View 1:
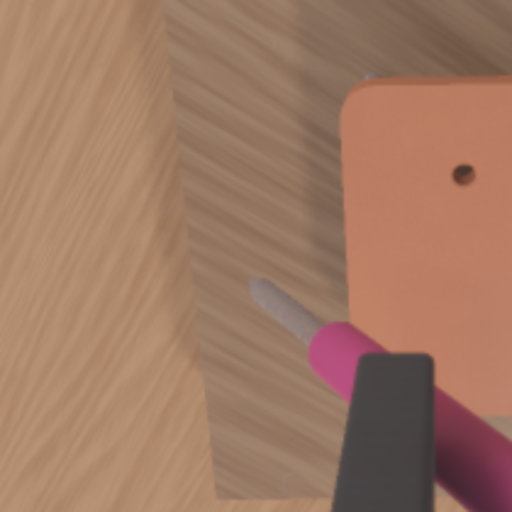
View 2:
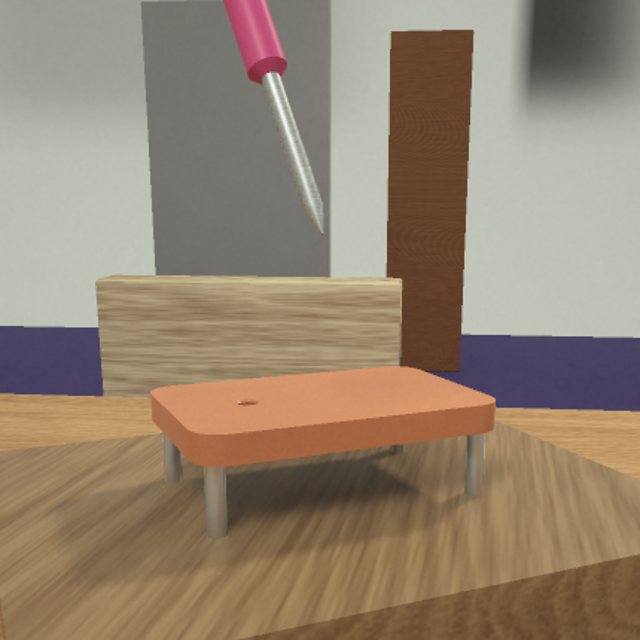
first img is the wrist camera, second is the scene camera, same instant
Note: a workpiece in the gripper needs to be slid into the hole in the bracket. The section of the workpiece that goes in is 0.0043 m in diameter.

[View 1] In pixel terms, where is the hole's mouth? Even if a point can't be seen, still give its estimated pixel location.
(464, 175)
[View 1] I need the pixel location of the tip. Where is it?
(250, 280)
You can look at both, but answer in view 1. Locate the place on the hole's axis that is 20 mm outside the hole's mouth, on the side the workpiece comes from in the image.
(465, 207)
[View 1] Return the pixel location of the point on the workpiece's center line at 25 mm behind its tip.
(301, 321)
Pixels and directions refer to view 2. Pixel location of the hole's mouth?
(247, 402)
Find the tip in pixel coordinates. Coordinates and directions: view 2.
(322, 234)
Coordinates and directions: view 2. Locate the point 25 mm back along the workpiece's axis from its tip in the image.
(286, 127)
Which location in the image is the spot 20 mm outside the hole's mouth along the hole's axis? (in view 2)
(245, 325)
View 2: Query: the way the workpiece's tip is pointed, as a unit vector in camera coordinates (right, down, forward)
[0.30, 0.94, -0.17]
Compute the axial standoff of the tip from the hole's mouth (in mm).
44.1
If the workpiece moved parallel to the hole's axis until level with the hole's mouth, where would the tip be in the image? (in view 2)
(323, 439)
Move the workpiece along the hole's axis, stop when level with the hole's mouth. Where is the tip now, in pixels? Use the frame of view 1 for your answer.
(288, 196)
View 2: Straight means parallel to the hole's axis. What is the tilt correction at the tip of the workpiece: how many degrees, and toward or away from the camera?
26° away from the camera
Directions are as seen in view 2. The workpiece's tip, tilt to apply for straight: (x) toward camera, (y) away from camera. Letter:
y
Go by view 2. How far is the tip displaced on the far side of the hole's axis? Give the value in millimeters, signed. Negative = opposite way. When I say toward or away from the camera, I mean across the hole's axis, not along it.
-35.4
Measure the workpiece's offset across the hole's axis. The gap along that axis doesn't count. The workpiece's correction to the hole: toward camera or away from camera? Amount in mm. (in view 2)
Away from camera, 35.4 mm.
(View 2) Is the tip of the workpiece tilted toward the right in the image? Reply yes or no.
yes
